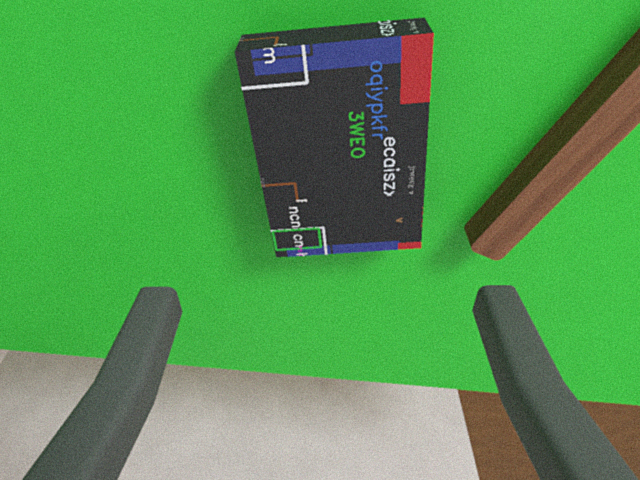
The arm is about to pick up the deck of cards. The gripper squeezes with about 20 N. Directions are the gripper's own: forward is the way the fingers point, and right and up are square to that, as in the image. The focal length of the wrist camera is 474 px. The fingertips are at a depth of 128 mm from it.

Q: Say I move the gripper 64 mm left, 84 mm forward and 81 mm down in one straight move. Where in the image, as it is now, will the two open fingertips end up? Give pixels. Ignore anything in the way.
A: [126, 289] and [280, 289]

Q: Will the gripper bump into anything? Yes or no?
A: No

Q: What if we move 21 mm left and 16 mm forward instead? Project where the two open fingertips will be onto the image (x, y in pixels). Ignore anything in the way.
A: [123, 262] and [391, 261]

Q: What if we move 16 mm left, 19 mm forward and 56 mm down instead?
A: [178, 365] and [389, 365]

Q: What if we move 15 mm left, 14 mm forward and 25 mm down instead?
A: [161, 322] and [404, 321]

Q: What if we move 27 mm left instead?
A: [81, 302] and [374, 300]
